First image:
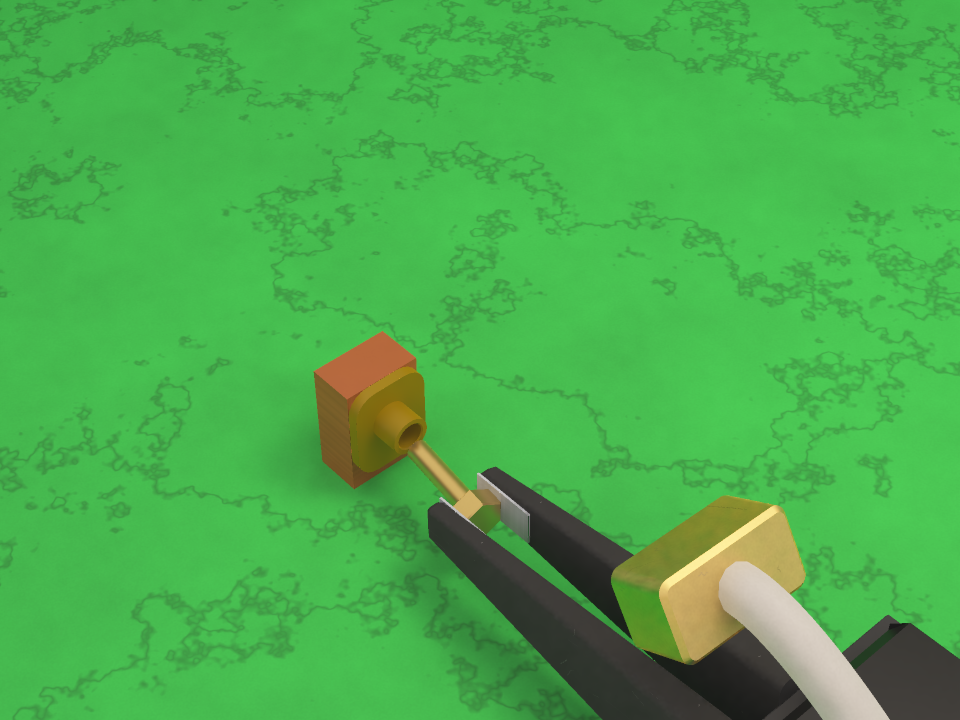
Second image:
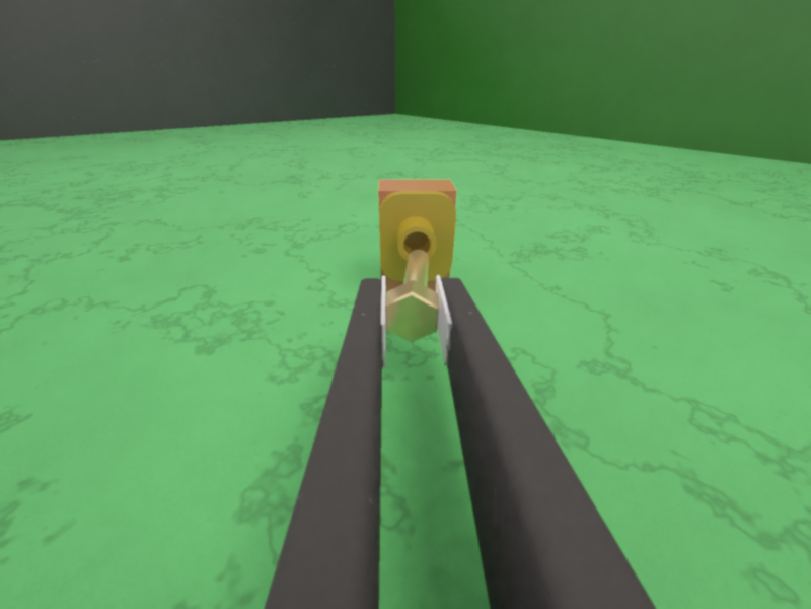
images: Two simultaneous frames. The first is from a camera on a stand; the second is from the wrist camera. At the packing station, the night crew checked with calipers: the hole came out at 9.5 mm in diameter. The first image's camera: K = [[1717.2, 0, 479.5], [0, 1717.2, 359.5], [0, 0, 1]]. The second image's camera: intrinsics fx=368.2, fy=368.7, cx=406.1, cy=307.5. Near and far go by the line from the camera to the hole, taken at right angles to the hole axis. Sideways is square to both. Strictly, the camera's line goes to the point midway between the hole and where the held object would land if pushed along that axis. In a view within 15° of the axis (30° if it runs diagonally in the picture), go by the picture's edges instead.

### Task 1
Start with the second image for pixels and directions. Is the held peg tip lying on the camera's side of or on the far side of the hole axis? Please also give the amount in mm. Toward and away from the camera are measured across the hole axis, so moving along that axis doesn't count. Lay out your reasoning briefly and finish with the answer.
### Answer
The second image: tip at (418, 259), hole at (417, 245)
The first image: tip at (417, 449), hole at (410, 436)
Let g be the gap along the axis, d the offset away from the second image's camera, and s the offset to the right in the second image
s ≈ -0.4 mm
In the second image it looks 4.9 mm out along the axis: 0.4 g + 0.92 d = 4.9
In the first image it looks 4.3 mm out along the axis: 0.84 g + 0.51 d + 0.19 s = 4.3
Solving: g = 2.7 mm, d = 4.2 mm
Answer: Far side, 4.2 mm
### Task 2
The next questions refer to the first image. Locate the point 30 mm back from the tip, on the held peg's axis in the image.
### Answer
(468, 506)
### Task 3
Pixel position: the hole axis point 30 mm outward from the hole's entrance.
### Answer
(471, 487)
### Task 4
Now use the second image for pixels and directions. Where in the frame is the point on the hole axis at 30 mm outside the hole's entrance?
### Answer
(424, 286)
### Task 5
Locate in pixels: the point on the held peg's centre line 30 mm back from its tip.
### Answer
(413, 303)
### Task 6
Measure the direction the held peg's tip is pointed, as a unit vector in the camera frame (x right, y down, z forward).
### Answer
[0.08, -0.54, 0.84]
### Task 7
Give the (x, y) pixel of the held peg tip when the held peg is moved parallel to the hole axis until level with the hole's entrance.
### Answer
(417, 256)
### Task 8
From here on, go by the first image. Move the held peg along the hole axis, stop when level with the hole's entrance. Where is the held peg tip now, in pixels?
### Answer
(412, 444)
